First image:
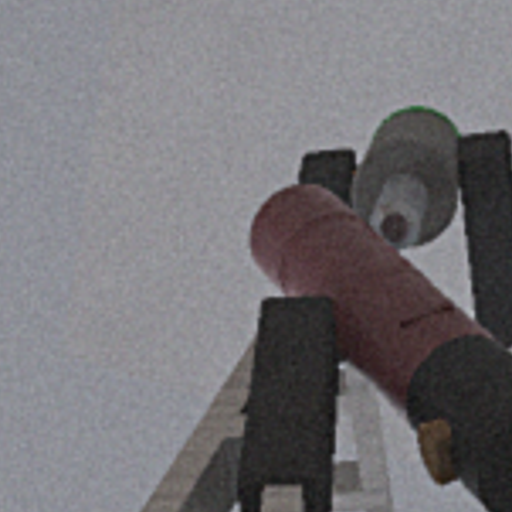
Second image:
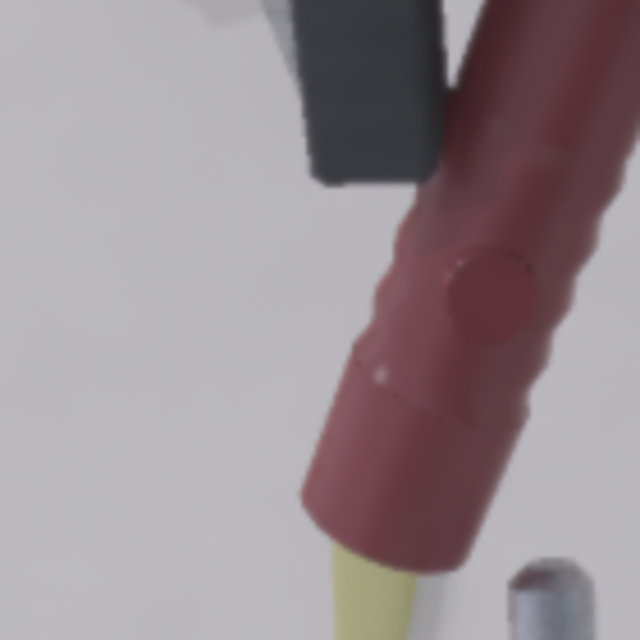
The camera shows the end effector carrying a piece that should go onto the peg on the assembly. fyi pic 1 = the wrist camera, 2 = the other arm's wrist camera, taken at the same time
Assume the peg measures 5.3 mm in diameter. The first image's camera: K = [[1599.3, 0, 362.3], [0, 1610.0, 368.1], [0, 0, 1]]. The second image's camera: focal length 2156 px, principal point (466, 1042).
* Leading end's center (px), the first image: (298, 233)
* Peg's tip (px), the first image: (394, 227)
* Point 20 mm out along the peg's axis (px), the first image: (383, 265)
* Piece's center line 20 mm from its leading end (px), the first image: (372, 304)
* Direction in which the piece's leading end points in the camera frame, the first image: [-0.38, -0.40, 0.84]
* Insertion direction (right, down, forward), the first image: [0.07, -0.26, 0.96]
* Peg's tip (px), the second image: (550, 563)
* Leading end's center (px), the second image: (384, 526)
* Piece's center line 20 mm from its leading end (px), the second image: (508, 209)
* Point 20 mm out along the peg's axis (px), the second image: (534, 205)
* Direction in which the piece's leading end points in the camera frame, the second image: [-0.36, 0.72, 0.59]
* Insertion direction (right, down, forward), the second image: [0.06, 0.91, 0.42]
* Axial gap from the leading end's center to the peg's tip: 2.5 mm
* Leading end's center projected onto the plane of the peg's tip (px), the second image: (387, 568)
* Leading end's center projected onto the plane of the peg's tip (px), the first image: (300, 229)
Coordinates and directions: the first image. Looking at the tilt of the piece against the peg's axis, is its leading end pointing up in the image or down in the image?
Up
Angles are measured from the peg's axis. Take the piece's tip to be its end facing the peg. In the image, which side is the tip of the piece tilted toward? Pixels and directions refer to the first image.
Left
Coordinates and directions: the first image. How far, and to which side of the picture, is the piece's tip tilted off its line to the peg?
26° to the left
